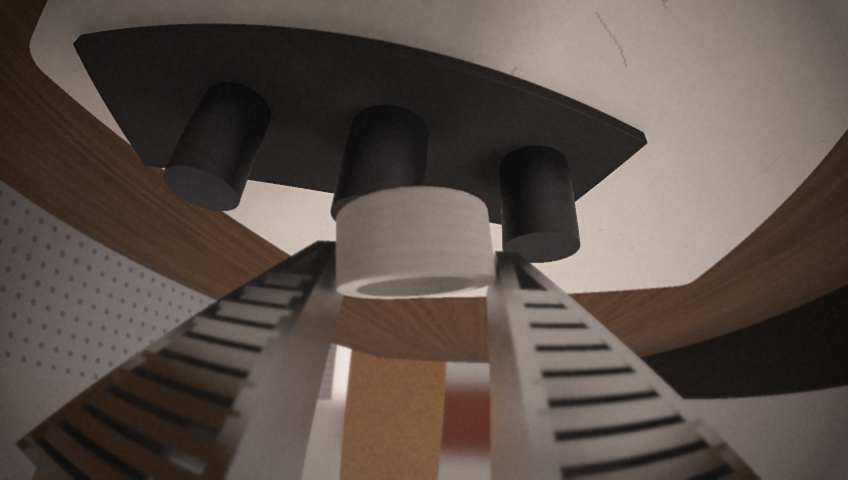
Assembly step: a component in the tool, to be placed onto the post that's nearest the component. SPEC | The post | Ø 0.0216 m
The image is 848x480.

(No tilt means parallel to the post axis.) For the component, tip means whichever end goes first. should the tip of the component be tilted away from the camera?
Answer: yes
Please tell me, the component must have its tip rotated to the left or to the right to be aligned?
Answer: To the right.
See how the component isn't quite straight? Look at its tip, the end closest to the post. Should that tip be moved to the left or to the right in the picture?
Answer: Right
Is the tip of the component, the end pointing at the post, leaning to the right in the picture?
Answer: No
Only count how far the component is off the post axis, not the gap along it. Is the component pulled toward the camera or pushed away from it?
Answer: pulled
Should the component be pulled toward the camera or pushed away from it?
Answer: pushed
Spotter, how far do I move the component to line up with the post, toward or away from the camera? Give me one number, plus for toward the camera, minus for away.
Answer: -12 mm
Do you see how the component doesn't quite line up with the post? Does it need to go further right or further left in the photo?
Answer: It needs to go further left.
